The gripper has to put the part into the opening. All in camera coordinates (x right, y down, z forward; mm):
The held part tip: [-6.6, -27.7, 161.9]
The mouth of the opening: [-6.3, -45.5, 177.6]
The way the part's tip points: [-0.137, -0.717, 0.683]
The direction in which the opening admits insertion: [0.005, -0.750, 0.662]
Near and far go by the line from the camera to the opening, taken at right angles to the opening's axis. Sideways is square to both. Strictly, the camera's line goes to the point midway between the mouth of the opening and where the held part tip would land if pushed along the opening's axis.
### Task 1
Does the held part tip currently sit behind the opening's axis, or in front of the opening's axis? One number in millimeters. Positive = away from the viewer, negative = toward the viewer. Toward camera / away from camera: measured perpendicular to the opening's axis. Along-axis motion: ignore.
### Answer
0.0

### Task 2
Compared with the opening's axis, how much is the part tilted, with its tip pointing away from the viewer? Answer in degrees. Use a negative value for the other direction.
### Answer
3

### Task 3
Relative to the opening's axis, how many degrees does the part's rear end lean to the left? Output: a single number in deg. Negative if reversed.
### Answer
-8
